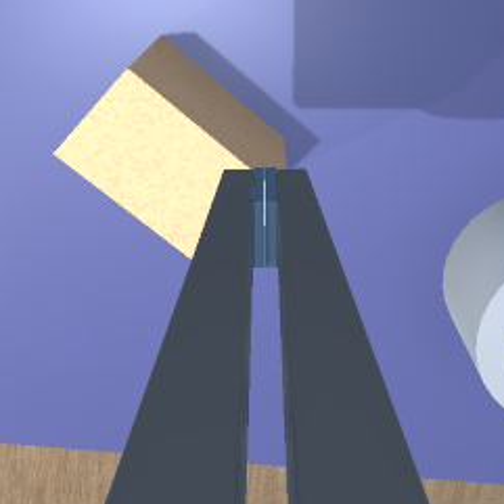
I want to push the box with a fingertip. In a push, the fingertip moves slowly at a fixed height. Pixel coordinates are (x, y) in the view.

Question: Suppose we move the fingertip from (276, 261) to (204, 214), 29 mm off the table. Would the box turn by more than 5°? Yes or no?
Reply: Yes
